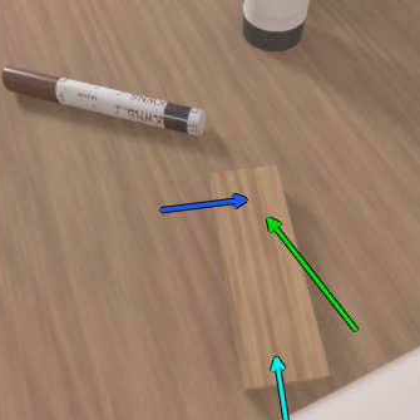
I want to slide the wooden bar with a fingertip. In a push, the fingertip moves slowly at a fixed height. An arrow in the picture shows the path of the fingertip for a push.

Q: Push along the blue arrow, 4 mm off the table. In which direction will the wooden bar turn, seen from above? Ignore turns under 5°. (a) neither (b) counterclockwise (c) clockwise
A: c
